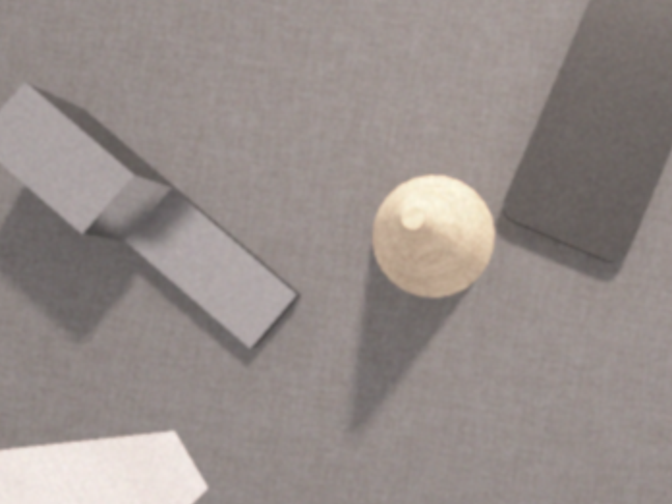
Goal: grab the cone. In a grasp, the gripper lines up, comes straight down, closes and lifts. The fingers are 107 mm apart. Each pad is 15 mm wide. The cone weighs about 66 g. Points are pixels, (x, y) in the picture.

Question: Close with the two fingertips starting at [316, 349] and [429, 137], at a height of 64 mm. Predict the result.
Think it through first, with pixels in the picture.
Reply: Way in: clear.
The fingers overlap it by 16 mm from their tips.
They only catch its edge, so the first finger pushes it aside.
Answer: A finger catches its edge, and pushes it aside.
